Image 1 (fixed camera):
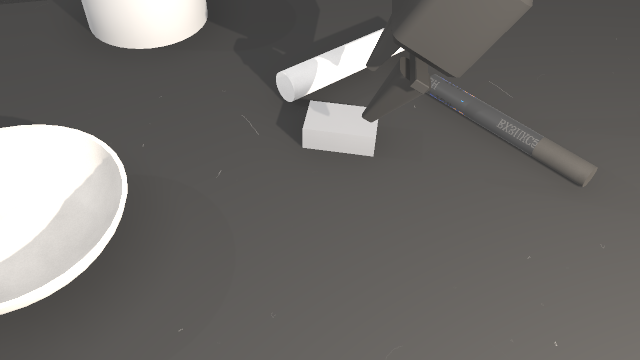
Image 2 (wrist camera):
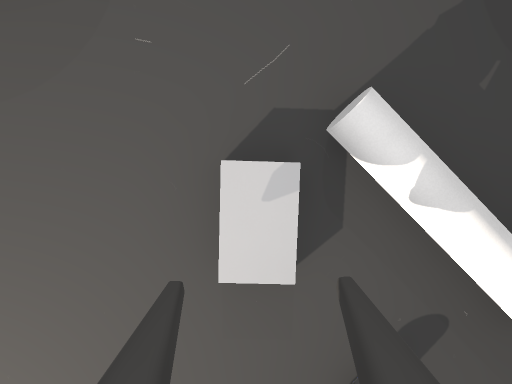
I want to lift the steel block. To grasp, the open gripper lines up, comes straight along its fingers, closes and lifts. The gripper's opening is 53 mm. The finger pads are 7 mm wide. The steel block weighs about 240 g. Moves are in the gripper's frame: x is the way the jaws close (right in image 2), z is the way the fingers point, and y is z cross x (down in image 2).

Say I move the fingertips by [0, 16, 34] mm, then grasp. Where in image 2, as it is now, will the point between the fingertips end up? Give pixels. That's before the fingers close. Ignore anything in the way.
[258, 247]

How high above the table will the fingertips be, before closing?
6 mm

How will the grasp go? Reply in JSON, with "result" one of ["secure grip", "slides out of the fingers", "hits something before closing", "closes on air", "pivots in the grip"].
{"result": "secure grip"}

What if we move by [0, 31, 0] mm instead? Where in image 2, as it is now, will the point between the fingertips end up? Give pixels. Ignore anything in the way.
[260, 335]

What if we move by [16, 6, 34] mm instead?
[294, 232]

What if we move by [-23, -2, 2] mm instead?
[194, 278]
